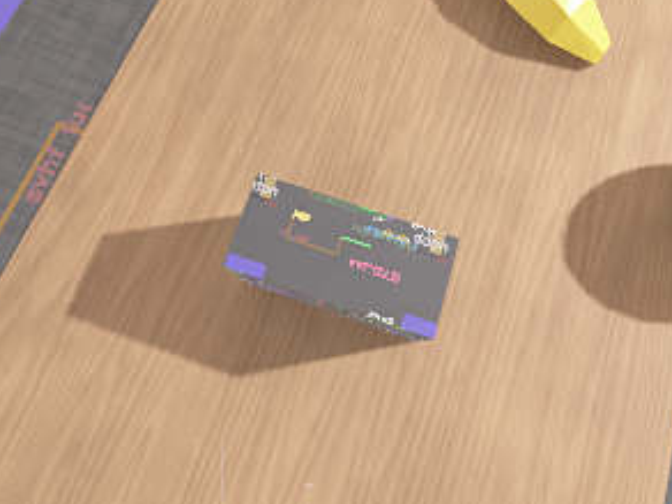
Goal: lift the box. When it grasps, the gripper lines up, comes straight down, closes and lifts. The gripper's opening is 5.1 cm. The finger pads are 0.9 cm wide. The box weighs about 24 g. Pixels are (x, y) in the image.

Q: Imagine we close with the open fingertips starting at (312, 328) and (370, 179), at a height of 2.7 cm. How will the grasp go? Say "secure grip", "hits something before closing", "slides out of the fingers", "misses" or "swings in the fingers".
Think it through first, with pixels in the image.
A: Way in: clear.
The fingers overlap it by 2.7 cm from their tips.
Width at the pads: 2.8 cm
Once gripped, the pads press on it head-on.
Weight: about 24 g
Center of mass: (342, 263), 0.2 cm horizontally from the middle of where it's gripped
The pads can hold that.
Answer: secure grip
